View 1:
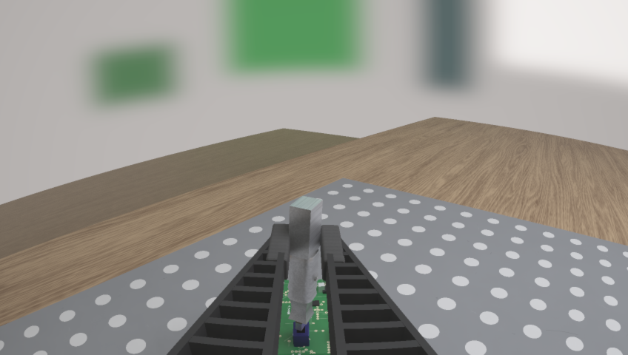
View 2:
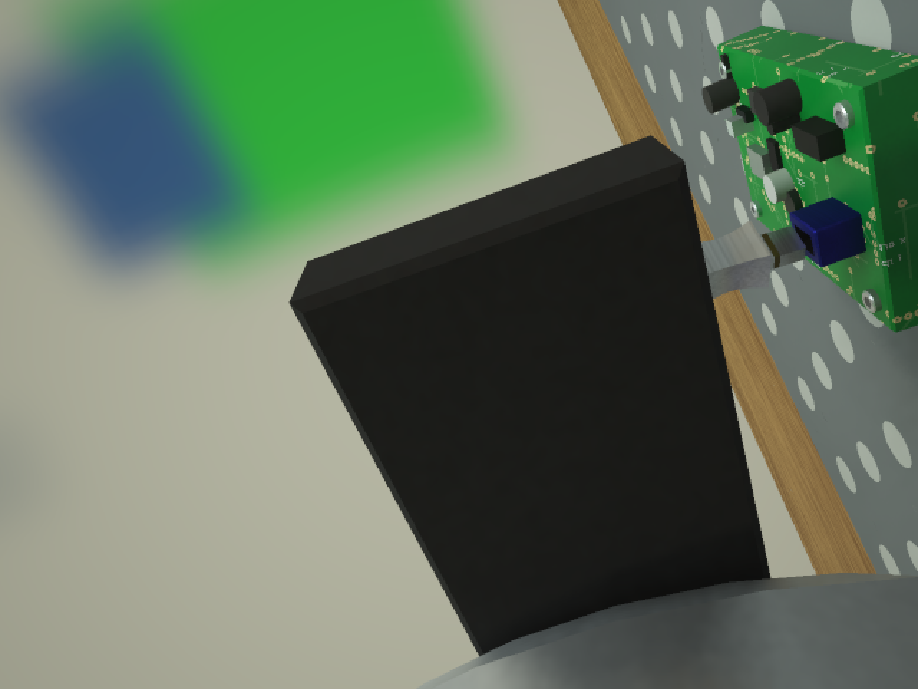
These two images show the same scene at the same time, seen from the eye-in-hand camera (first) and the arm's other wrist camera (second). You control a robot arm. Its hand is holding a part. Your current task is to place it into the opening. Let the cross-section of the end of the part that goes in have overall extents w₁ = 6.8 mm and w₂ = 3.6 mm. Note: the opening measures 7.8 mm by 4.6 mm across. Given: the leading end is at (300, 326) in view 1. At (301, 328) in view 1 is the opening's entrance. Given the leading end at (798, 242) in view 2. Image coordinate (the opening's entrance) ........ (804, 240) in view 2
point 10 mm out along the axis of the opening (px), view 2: (756, 257)
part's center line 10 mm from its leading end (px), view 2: (750, 257)
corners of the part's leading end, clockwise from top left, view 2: (792, 225), (806, 247), (805, 259), (790, 237)
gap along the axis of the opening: 1 mm
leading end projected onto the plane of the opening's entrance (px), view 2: (804, 240)
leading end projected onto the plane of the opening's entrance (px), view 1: (300, 328)

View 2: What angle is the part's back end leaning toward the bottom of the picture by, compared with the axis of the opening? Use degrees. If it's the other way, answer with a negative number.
-4

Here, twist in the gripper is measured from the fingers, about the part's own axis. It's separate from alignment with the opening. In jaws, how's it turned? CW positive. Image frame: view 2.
+24°

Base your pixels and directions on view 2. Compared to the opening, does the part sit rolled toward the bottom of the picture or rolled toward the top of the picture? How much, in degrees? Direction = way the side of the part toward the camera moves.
down, 24 degrees

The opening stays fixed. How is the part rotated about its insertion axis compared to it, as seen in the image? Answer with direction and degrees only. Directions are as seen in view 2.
clockwise 24 degrees

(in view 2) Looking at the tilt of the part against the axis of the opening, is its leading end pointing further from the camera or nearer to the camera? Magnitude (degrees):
further, 2 degrees
